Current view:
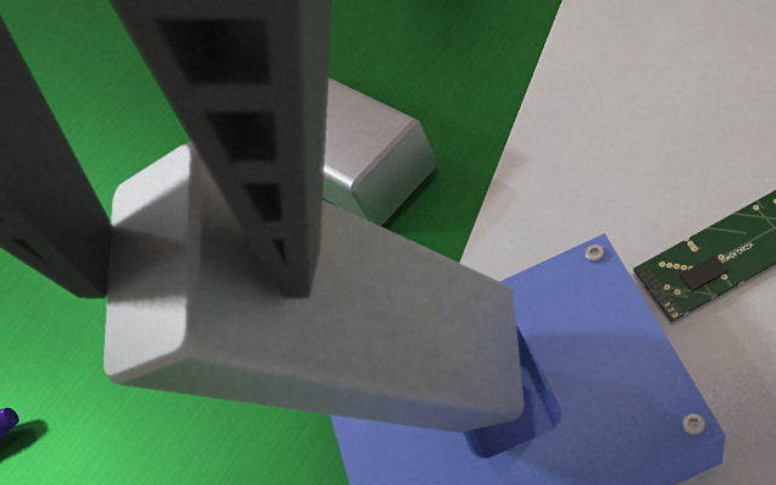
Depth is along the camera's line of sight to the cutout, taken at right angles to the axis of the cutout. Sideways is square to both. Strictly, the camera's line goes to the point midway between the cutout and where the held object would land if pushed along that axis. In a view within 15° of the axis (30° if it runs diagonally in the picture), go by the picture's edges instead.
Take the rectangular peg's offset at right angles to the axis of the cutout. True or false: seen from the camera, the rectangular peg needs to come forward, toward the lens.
True
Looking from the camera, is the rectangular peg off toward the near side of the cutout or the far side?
Far side
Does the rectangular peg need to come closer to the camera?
Yes.
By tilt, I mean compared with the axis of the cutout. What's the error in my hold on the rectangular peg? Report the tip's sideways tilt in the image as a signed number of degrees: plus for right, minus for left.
25°
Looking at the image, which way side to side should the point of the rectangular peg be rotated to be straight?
Left
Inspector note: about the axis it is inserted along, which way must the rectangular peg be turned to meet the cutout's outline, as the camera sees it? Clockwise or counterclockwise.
counterclockwise
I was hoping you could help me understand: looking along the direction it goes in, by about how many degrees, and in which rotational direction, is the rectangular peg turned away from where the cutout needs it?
21° clockwise
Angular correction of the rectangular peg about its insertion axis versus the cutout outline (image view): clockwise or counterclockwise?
counterclockwise
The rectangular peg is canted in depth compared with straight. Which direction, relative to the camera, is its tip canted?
Away from the camera
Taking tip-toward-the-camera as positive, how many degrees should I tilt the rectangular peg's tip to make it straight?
2 degrees
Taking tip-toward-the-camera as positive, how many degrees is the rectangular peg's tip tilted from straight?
-2 degrees
